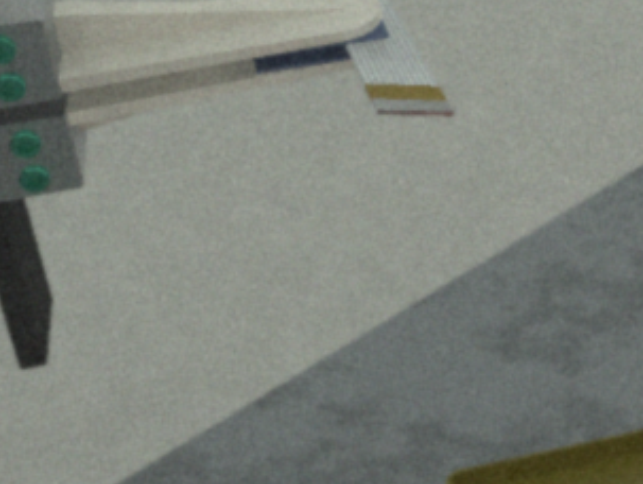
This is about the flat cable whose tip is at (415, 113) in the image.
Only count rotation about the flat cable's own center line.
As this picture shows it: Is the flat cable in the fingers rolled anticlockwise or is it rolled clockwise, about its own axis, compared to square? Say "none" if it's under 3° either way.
Clockwise
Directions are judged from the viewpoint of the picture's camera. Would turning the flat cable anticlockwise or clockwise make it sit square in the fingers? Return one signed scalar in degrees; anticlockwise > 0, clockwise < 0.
14
